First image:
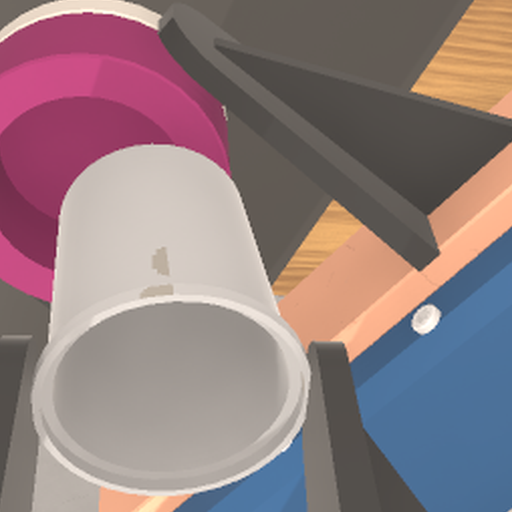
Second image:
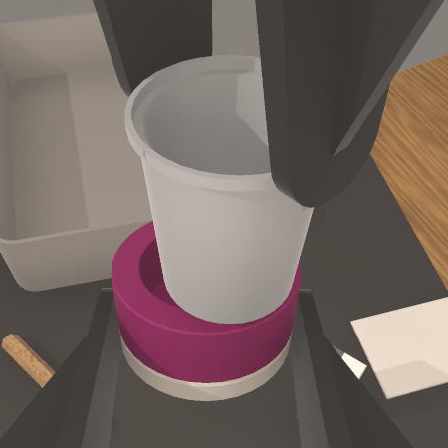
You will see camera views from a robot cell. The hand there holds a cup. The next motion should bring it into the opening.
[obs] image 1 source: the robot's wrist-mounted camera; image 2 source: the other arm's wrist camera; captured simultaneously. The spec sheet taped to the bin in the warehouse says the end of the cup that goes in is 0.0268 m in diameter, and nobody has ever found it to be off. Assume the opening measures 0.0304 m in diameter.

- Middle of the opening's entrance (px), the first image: x=87, y=192
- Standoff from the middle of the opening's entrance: 5.4 mm
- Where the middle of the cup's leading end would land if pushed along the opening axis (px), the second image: x=227, y=290
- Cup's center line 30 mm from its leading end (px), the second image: x=233, y=150
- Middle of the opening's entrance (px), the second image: x=206, y=263
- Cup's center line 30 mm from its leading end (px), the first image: x=168, y=361
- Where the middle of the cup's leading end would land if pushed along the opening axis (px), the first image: x=153, y=205
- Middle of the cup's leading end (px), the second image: x=228, y=271
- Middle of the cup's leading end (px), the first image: x=152, y=223
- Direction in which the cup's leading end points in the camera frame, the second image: [-0.02, 0.63, 0.78]
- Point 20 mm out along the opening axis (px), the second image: x=207, y=187
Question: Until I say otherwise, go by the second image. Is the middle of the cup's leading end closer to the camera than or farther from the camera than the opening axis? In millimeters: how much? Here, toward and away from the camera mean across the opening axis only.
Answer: Closer, 8.7 mm
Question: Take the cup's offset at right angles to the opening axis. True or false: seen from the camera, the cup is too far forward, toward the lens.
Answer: True
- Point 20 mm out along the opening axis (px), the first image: x=77, y=264
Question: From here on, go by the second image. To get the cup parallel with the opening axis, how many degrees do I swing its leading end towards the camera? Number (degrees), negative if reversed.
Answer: +7
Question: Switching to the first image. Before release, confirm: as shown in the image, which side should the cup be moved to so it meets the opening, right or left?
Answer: Left
